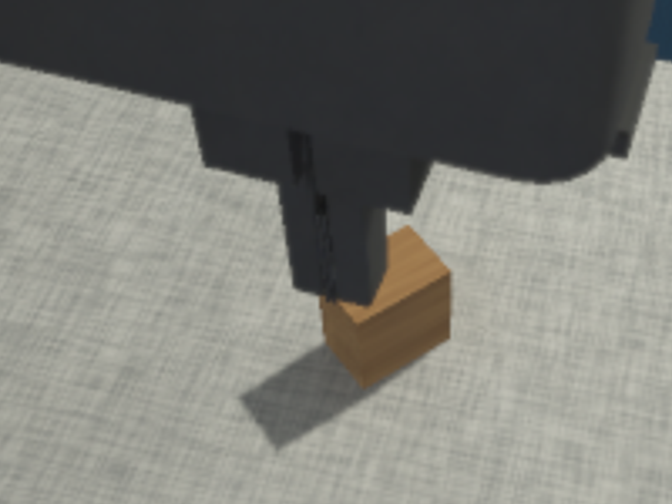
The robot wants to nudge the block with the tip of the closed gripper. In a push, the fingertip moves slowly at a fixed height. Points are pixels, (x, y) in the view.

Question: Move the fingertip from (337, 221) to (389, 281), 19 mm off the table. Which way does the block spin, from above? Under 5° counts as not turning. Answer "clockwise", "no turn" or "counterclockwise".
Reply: clockwise
